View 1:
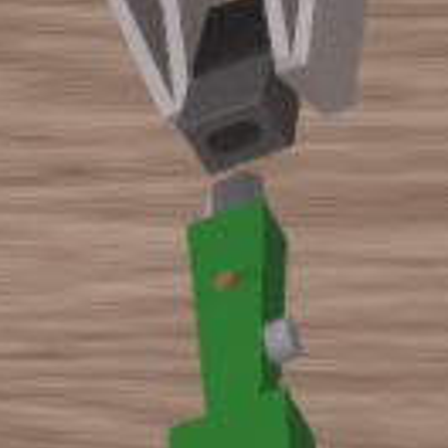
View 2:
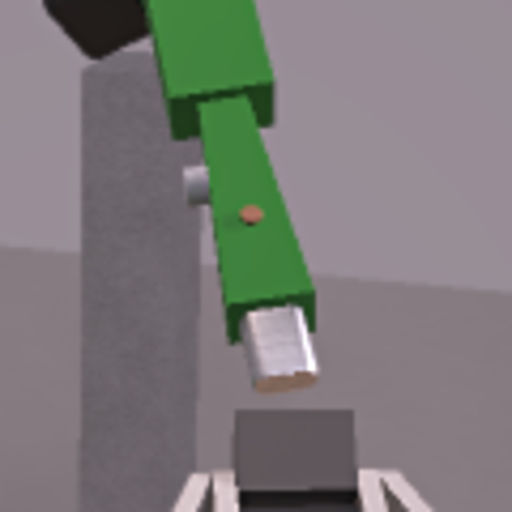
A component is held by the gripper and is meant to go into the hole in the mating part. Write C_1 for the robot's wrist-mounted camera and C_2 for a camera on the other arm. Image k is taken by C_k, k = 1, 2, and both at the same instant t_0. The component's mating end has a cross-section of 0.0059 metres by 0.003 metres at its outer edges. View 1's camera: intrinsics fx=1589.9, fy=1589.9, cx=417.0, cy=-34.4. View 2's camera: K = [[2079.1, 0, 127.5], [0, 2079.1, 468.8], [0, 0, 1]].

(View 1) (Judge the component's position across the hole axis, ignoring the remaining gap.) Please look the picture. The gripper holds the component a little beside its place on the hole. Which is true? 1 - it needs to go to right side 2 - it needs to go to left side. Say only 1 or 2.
2
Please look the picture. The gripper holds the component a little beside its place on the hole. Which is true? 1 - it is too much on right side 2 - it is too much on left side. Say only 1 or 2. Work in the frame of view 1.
1
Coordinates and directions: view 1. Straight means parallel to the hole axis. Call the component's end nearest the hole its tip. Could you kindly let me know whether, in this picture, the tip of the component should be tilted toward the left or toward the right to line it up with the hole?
The tip should be tilted toward the right.
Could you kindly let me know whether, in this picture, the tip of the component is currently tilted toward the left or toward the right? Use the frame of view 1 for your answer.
The tip is tilted toward the left.
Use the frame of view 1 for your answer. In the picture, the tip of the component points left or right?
left
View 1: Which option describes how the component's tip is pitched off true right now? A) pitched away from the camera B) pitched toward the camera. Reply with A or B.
A
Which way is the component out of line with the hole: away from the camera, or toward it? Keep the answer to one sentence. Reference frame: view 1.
It is out of line away from the camera.
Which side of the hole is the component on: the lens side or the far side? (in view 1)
the far side
